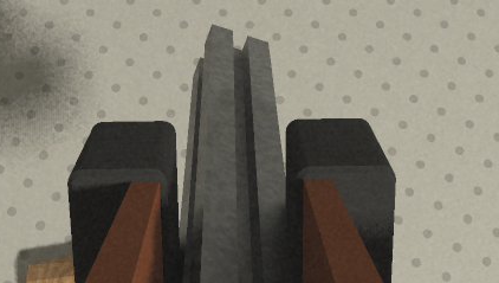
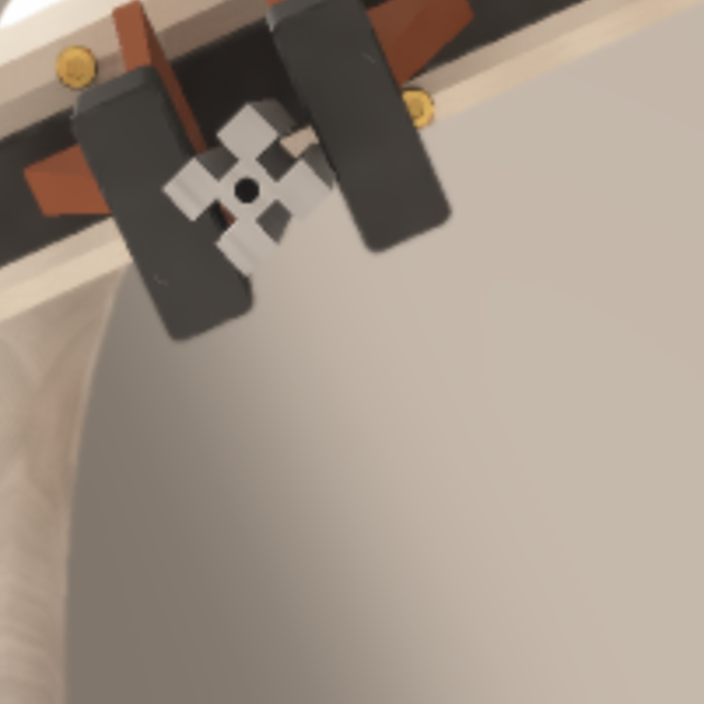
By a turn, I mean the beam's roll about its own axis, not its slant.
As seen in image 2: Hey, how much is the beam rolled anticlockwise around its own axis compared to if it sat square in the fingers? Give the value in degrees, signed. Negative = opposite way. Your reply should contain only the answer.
20
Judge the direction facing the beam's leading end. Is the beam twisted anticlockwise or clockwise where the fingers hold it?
anticlockwise
